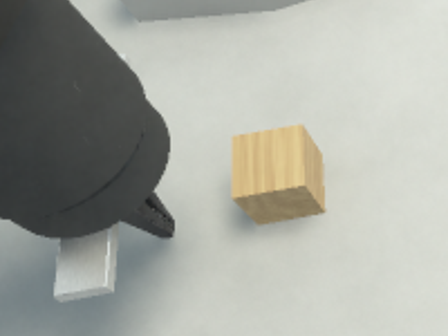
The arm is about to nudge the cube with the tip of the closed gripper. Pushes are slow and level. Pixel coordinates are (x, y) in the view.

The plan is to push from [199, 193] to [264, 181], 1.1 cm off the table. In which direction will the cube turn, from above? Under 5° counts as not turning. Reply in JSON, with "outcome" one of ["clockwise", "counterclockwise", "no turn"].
{"outcome": "no turn"}

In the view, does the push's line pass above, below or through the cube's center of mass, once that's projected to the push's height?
Through it

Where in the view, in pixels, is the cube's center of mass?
[279, 175]
